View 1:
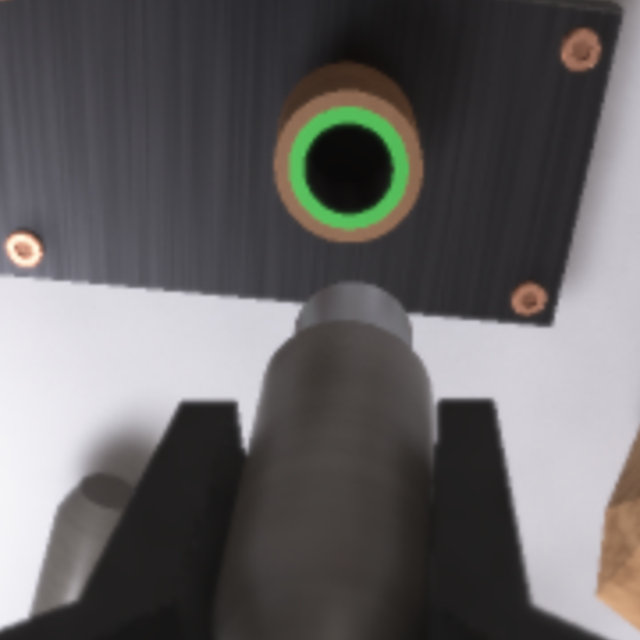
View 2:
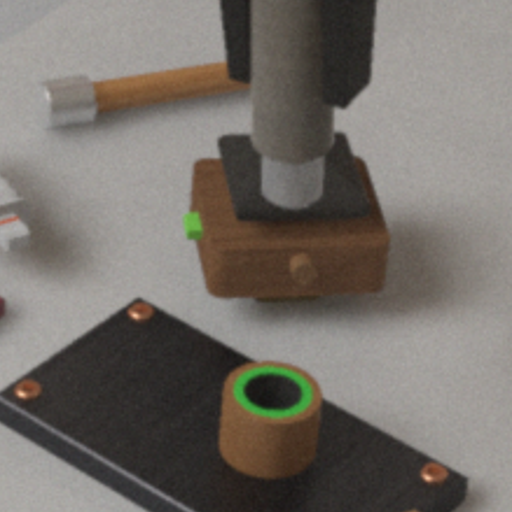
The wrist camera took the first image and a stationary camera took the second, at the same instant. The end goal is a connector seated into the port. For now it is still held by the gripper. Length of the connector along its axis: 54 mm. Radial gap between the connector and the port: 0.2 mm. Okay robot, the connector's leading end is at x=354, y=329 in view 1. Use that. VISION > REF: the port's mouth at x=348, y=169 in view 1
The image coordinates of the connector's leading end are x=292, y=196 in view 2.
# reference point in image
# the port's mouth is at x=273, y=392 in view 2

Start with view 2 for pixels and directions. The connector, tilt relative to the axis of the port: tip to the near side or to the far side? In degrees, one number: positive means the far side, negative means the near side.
0

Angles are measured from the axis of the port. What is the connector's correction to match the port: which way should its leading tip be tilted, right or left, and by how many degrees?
Left, 4 degrees

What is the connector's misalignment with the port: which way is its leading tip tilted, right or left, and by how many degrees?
Right, 4 degrees
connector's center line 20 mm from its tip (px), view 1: x=343, y=433
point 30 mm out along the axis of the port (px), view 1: x=352, y=251
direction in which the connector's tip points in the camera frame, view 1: [0.02, -0.66, 0.75]
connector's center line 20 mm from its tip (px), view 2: x=293, y=114
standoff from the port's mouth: 51.1 mm
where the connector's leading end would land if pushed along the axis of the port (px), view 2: x=272, y=391
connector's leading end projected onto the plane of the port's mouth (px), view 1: x=348, y=169
